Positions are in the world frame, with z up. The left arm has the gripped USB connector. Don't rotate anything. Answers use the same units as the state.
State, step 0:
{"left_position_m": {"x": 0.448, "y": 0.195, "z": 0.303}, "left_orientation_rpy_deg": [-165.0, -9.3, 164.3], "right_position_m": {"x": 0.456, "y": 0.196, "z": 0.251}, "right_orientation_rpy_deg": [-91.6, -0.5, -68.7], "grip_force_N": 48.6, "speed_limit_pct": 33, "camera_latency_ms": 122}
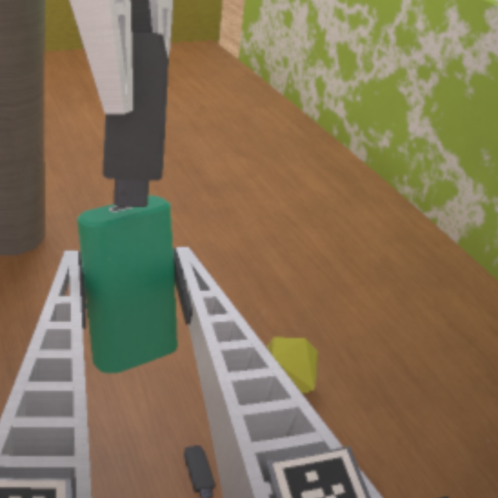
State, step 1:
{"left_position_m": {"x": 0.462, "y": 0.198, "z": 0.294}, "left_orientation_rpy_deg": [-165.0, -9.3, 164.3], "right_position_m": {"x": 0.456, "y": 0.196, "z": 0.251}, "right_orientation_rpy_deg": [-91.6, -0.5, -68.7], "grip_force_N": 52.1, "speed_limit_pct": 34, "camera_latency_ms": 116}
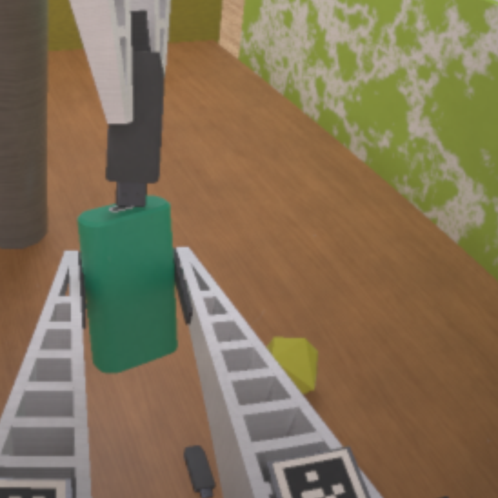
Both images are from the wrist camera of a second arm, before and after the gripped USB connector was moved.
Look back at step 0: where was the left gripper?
{"x": 0.448, "y": 0.195, "z": 0.303}
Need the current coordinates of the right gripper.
{"x": 0.456, "y": 0.196, "z": 0.251}
